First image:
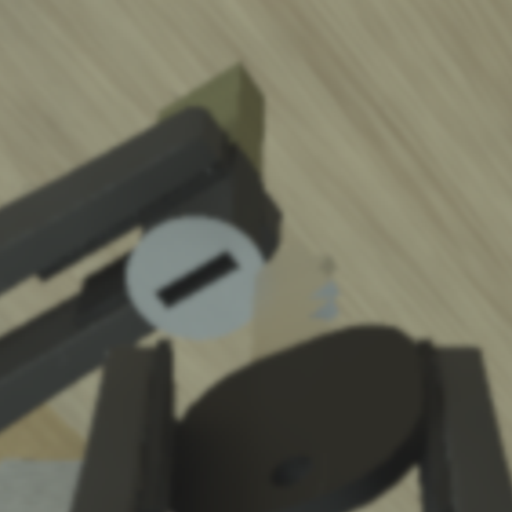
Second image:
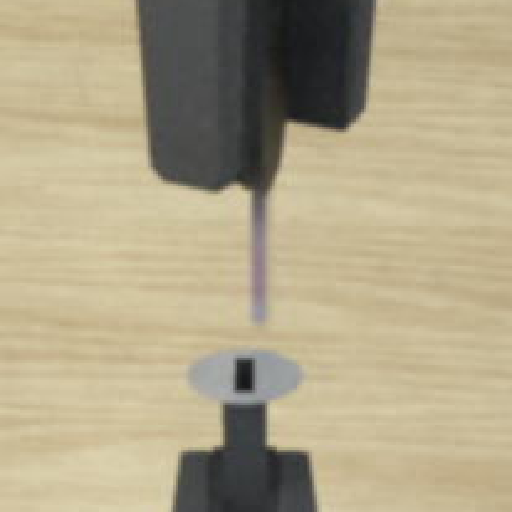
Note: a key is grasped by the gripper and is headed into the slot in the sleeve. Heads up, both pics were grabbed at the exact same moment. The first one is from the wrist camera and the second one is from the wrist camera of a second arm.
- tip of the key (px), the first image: [296, 252]
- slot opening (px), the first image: [197, 279]
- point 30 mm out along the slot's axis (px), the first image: [183, 444]
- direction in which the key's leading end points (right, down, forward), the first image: [-0.03, -0.60, 0.80]
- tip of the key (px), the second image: [262, 328]
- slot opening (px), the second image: [244, 375]
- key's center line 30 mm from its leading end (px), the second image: [264, 96]
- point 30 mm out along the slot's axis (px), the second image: [244, 134]
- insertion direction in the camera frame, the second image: [0.00, 0.83, 0.56]
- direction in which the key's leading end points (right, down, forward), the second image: [0.00, 0.83, 0.56]
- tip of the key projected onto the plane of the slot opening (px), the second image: [262, 336]
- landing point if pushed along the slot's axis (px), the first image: [296, 246]

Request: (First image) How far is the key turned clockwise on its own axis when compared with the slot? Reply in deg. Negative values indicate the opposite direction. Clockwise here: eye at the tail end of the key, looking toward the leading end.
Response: 9

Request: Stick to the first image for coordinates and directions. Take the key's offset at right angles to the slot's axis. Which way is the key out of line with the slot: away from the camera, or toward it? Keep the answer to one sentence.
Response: It is out of line toward the camera.

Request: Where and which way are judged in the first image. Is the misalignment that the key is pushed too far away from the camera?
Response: No

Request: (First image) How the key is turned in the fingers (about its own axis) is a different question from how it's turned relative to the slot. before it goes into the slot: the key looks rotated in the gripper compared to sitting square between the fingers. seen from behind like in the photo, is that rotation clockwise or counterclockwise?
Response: counterclockwise

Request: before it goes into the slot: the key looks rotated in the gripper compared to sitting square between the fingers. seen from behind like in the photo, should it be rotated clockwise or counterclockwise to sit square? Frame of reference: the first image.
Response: clockwise
